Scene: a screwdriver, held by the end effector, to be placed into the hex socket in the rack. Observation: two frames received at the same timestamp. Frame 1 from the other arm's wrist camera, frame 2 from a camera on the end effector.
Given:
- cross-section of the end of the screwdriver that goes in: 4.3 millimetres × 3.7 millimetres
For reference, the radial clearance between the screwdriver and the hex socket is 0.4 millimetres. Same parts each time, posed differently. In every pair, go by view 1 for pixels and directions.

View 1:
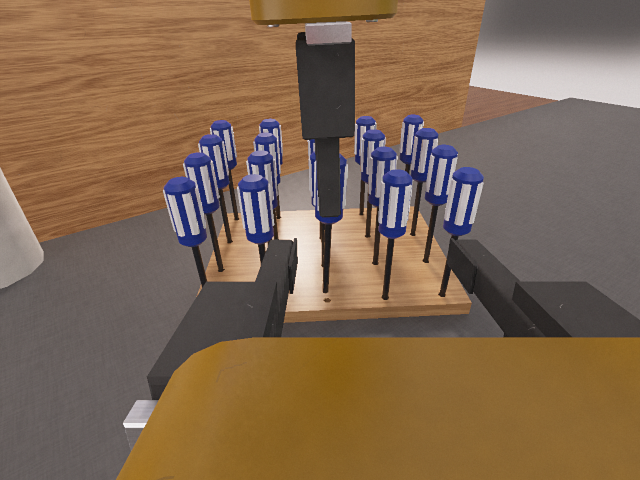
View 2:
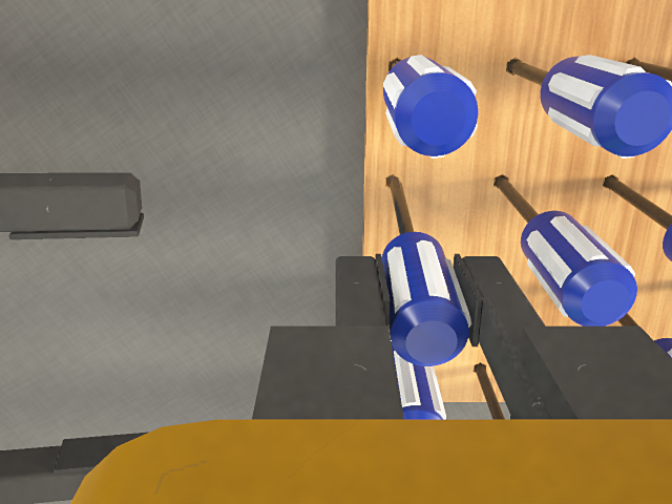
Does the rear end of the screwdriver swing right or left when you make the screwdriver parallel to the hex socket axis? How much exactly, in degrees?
left, 3 degrees

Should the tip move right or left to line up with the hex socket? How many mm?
right, 1.4 mm

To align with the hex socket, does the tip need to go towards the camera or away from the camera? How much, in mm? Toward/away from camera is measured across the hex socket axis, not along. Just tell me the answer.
towards, 0.6 mm

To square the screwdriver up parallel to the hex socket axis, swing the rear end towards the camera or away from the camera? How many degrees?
0 degrees
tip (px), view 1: (325, 291)
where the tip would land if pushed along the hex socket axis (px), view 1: (325, 299)

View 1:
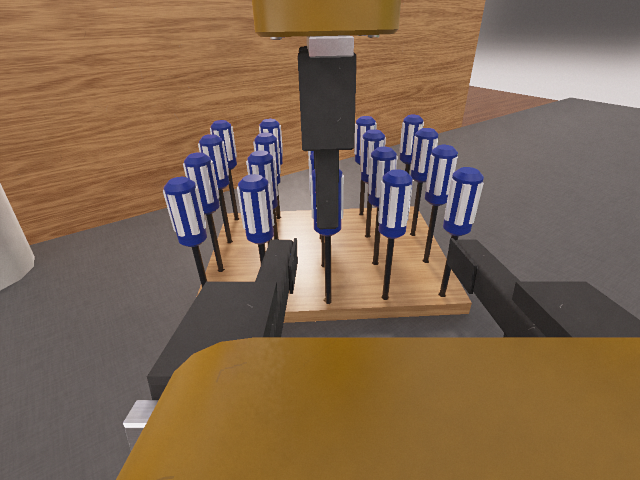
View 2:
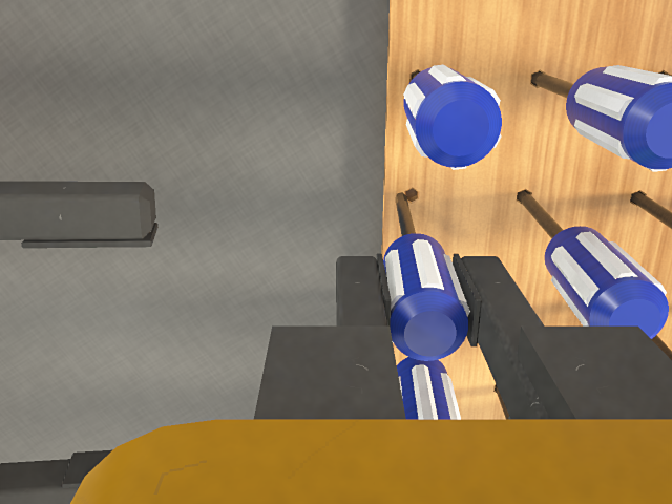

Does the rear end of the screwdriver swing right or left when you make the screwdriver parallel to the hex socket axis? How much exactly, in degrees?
0 degrees

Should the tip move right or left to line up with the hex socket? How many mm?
left, 0.6 mm

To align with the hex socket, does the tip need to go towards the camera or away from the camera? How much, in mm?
away, 4.0 mm

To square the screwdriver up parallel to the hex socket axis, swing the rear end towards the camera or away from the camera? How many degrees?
0 degrees
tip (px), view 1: (328, 302)
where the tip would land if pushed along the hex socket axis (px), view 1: (328, 303)

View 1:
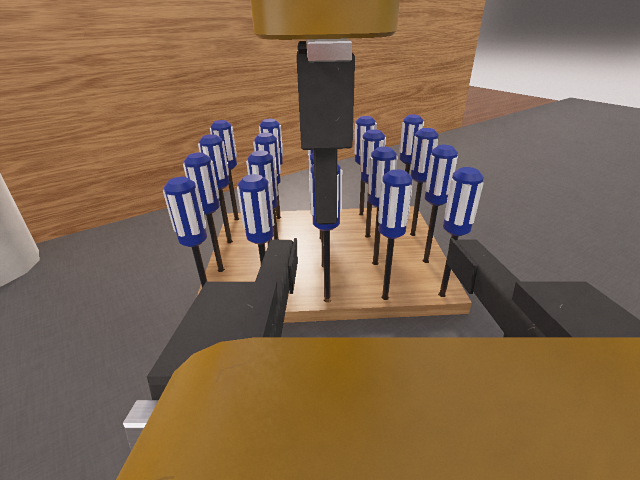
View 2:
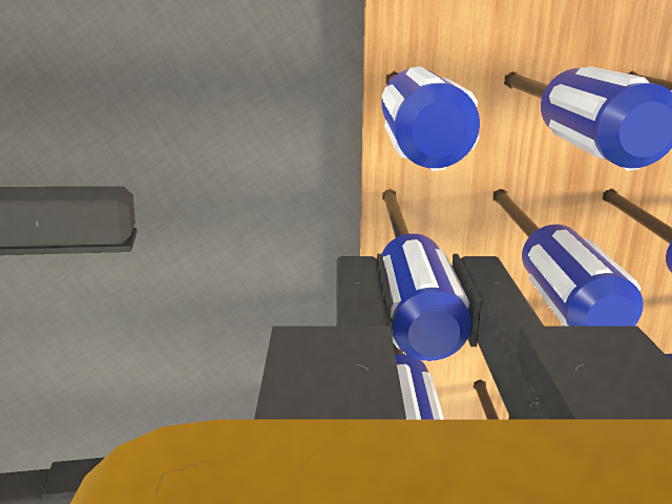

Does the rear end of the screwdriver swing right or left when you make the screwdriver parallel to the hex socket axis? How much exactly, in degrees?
0 degrees

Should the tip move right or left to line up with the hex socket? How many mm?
right, 0.1 mm

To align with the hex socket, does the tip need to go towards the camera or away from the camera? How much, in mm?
away, 0.1 mm

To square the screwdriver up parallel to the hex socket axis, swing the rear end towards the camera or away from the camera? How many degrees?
0 degrees
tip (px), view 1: (327, 297)
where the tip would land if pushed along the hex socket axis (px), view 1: (327, 300)
